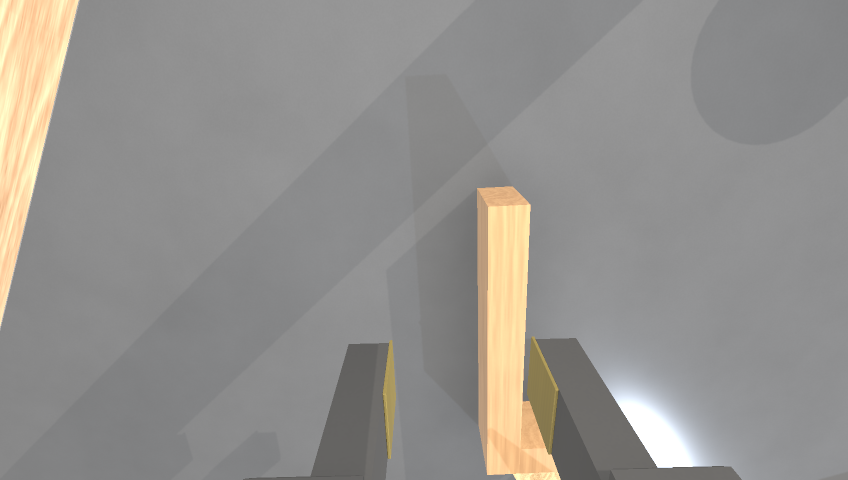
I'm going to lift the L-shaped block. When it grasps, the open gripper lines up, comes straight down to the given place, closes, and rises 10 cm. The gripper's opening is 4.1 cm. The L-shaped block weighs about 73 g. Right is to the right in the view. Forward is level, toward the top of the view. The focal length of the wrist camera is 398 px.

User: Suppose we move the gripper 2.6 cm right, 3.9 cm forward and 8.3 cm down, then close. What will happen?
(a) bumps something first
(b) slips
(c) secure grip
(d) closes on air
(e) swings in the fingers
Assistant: c

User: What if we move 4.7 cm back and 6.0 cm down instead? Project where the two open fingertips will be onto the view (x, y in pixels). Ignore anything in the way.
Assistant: (404, 368) and (488, 366)

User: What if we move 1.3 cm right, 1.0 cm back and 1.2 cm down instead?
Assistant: (436, 372) and (556, 369)
